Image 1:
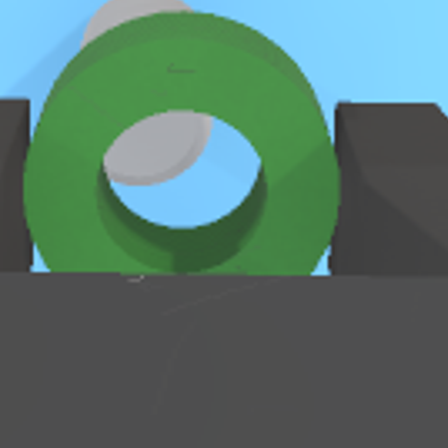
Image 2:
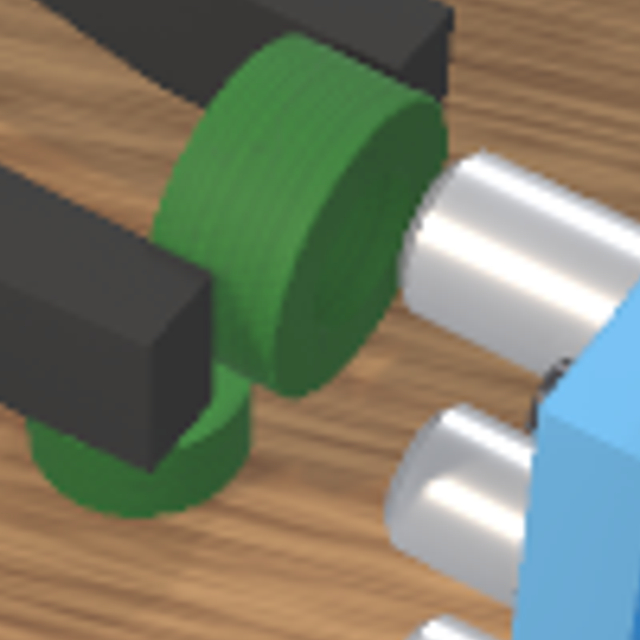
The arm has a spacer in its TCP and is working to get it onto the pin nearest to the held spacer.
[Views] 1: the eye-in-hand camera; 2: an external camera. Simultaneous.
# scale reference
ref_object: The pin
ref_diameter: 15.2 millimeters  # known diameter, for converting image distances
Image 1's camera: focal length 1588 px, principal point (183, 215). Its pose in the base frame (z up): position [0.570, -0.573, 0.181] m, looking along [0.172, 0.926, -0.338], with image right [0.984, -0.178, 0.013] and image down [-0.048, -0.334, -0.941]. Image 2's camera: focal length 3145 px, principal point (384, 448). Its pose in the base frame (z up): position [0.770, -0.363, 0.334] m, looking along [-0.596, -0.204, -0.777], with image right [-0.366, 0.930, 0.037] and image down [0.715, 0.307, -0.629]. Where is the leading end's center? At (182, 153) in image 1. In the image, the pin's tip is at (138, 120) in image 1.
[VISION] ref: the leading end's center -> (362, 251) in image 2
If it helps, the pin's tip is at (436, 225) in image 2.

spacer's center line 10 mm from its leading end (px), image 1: (181, 183)
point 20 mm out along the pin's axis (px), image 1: (130, 182)
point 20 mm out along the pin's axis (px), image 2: (242, 132)
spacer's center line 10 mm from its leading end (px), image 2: (265, 202)
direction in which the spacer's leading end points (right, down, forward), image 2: [0.85, 0.44, -0.29]
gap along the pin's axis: 5 mm
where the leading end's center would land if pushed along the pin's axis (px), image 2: (407, 273)
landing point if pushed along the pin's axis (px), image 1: (182, 140)
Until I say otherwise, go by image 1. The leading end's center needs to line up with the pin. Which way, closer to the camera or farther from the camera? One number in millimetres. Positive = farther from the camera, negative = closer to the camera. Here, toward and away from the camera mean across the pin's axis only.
-2
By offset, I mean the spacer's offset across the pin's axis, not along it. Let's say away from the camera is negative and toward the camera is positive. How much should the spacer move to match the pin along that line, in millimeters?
+2 mm
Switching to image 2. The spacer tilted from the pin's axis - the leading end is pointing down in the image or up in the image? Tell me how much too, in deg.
down, 1 degree
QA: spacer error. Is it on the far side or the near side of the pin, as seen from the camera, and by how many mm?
Near side, 1 mm
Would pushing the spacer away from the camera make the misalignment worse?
No
